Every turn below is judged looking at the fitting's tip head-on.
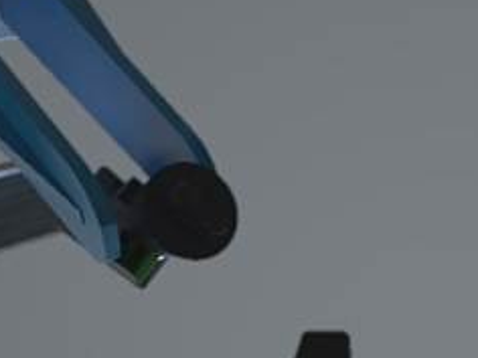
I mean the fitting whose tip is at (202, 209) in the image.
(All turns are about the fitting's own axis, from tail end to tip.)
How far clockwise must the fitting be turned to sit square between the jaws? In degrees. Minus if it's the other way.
32
